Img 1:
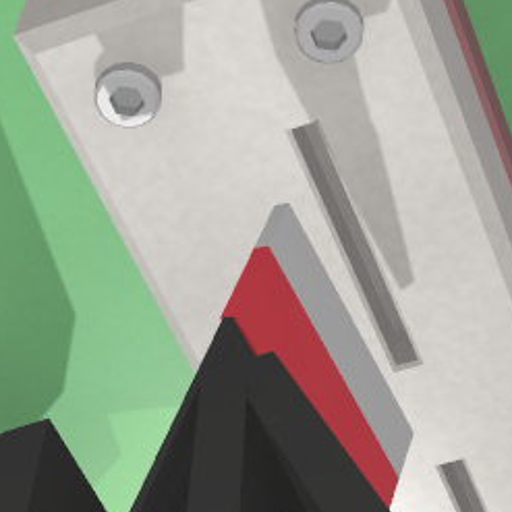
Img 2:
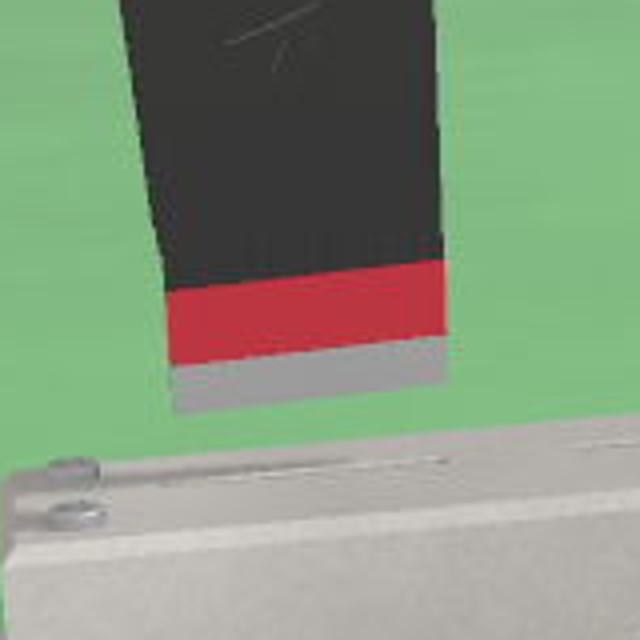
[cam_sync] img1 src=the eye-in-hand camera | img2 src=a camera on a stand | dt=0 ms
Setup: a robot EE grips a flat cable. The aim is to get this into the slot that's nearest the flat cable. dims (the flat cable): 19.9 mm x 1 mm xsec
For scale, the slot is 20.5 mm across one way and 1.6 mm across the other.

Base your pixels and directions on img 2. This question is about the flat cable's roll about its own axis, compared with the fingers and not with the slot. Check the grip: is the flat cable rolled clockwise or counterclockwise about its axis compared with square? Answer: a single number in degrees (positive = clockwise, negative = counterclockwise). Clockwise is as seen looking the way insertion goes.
-3.8
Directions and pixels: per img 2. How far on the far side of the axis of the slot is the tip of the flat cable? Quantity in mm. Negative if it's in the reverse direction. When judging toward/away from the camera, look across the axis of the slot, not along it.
-1.1
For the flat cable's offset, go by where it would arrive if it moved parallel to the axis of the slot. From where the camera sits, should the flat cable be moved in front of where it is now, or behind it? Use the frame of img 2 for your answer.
behind
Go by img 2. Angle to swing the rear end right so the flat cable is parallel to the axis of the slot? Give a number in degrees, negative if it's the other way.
-1.2
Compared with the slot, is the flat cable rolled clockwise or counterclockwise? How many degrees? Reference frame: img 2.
3.8° counterclockwise
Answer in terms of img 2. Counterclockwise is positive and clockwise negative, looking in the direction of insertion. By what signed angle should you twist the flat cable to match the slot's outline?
-3.8°
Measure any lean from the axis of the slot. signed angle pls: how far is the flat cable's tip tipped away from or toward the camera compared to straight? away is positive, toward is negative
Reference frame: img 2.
+17.1°
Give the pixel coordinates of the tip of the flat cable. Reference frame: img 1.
(347, 324)
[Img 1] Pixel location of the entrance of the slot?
(357, 252)
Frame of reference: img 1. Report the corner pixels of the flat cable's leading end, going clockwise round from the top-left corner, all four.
(274, 205), (289, 202), (414, 432), (400, 434)
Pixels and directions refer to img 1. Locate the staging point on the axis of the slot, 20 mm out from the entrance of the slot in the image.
(362, 467)
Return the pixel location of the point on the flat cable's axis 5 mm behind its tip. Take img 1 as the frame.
(325, 380)
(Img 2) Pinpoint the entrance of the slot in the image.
(301, 472)
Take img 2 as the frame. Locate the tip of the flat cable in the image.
(310, 396)
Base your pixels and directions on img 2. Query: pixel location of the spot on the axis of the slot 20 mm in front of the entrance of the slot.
(279, 200)
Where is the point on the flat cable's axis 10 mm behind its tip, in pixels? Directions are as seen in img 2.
(304, 273)
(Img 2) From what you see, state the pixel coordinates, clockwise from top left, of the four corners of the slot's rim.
(159, 482), (441, 456), (444, 461), (160, 488)
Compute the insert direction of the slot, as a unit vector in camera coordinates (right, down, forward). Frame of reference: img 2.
[0.08, 0.98, 0.18]
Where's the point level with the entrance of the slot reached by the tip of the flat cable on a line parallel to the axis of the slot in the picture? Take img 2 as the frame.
(317, 474)
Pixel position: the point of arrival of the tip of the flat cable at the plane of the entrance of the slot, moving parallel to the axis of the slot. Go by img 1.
(346, 269)
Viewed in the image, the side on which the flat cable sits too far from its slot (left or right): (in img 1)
Left
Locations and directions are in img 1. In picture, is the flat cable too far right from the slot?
No
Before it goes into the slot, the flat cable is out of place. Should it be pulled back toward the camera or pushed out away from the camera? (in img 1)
Pulled back
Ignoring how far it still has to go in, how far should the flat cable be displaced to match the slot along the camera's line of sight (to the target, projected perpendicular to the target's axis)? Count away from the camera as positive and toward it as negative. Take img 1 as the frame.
-1.4 mm
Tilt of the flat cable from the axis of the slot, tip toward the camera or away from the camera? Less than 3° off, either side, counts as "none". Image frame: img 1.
toward
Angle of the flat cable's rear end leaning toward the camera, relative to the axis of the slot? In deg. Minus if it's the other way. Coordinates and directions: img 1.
-6.0
